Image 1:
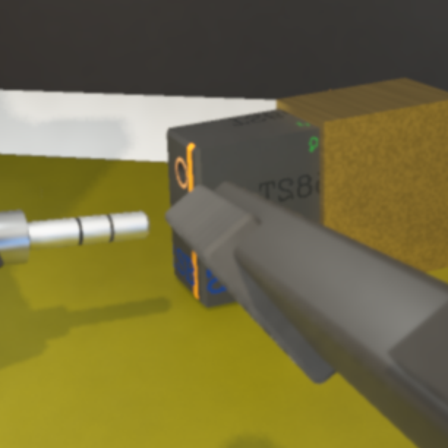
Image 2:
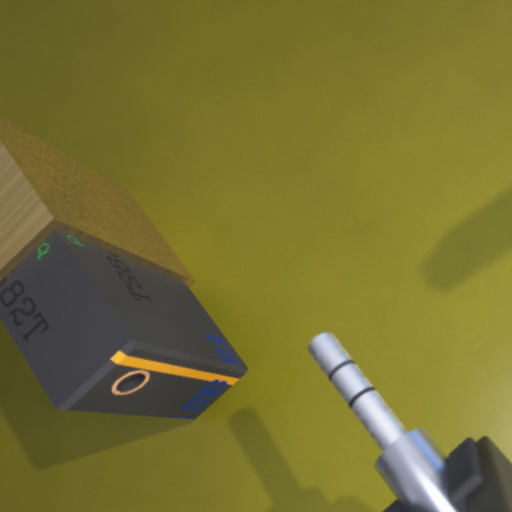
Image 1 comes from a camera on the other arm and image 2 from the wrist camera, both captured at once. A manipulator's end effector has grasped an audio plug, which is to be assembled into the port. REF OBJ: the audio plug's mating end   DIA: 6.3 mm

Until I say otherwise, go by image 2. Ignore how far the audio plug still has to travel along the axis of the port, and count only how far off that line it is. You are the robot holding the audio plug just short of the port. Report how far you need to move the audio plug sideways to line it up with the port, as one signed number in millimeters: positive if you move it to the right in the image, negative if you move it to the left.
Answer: -37.9 mm

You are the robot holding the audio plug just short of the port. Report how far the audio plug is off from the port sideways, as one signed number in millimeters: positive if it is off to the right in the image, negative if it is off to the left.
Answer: +37.9 mm

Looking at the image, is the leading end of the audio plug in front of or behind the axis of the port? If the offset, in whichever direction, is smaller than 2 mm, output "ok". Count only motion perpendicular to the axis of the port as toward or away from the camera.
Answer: In front

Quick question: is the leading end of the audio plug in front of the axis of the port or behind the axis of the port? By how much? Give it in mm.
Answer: In front, 20.7 mm

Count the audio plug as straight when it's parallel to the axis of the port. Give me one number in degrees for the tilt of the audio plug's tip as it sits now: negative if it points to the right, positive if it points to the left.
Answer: -2°

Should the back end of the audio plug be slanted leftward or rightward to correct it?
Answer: It should be slanted rightward.

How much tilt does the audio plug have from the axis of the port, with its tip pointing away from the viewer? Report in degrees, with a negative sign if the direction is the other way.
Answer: +5
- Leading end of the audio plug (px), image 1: [146, 224]
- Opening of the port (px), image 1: [181, 172]
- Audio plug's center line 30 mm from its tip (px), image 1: [22, 237]
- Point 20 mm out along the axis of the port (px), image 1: [115, 184]
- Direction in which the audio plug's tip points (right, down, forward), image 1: [0.97, -0.08, 0.22]
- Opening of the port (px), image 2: [131, 382]
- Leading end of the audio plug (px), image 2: [318, 339]
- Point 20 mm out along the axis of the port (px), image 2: [174, 447]
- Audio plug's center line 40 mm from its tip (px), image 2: [430, 489]
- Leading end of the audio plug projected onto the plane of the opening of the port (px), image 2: [250, 254]
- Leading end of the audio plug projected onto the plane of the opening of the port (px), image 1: [249, 205]

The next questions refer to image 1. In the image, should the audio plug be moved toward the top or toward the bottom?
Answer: Top

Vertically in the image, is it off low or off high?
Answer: Low
